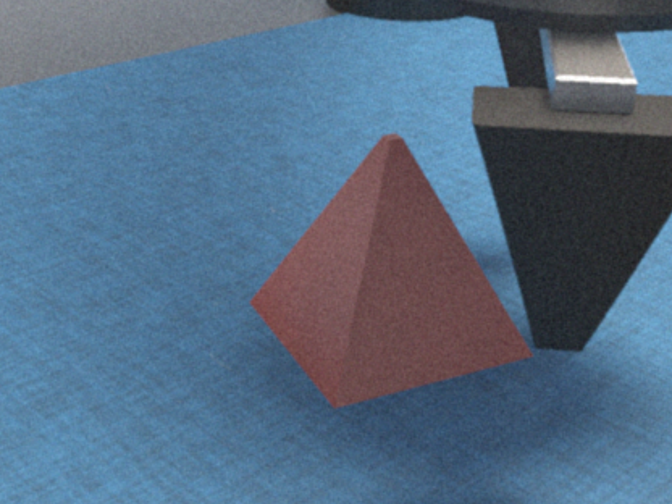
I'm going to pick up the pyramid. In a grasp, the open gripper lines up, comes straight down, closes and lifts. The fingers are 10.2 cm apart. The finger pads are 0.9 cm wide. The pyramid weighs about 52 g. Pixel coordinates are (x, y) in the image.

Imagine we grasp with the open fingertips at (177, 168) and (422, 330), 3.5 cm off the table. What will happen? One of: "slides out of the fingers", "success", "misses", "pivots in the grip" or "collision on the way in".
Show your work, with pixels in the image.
Way in: clear.
Between the pads: nothing. They close 1.5 cm to the side of it.
Answer: misses
